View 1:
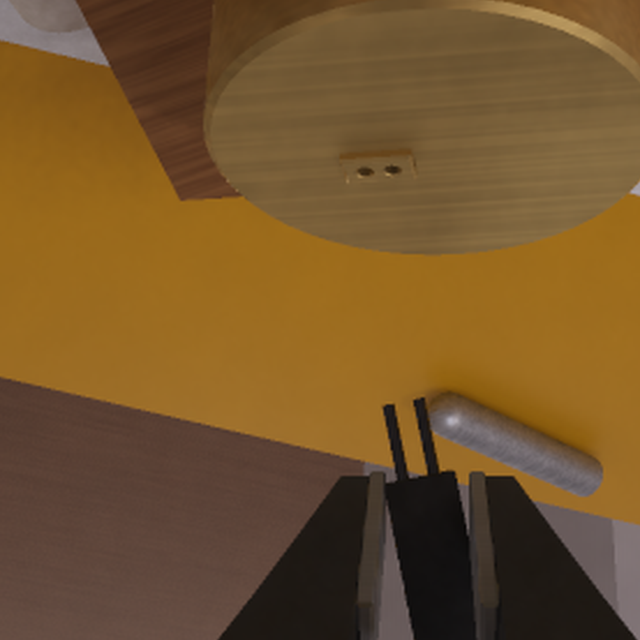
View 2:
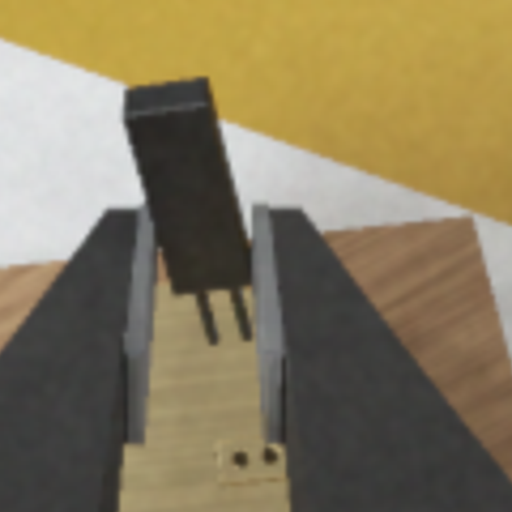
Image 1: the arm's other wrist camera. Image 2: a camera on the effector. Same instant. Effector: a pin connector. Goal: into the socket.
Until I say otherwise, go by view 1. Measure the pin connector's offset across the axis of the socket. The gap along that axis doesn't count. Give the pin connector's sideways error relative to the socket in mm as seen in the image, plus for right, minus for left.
+3.3 mm

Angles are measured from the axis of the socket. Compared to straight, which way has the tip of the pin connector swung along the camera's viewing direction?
Toward the camera

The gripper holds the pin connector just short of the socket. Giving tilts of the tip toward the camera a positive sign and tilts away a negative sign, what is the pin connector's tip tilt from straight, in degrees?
+17°

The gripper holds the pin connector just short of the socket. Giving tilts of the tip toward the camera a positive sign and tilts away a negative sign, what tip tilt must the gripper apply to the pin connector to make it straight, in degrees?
-17°

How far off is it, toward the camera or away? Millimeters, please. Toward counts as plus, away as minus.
+1.2 mm

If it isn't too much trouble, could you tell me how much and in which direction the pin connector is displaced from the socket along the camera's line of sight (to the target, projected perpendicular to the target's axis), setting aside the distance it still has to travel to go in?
1.2 mm toward the camera

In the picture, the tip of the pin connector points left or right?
left

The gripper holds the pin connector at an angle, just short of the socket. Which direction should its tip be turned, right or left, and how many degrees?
Right, 12 degrees

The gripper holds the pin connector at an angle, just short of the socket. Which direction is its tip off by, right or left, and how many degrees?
Left, 12 degrees
